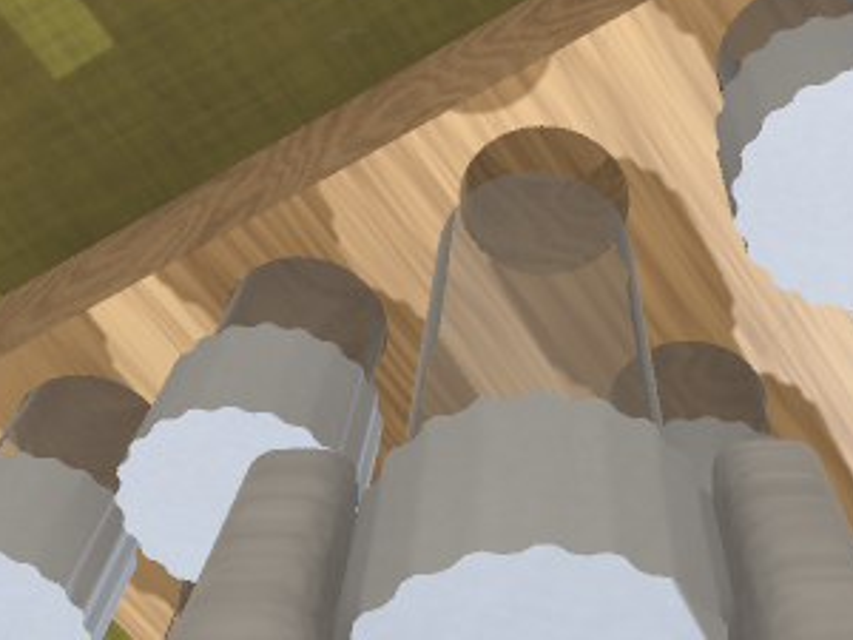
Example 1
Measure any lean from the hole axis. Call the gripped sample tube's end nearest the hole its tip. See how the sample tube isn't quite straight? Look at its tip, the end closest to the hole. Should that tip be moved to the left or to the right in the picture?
Right

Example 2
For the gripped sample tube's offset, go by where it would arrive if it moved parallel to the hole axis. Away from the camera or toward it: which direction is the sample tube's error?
Toward the camera.

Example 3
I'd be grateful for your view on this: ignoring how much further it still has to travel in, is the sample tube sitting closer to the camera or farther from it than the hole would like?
closer

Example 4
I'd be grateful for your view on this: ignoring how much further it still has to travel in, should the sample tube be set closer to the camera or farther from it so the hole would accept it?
farther

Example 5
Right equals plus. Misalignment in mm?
-0.6 mm

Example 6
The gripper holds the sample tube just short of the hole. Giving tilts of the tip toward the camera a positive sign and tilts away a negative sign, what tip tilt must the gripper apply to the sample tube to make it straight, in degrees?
+3.4°
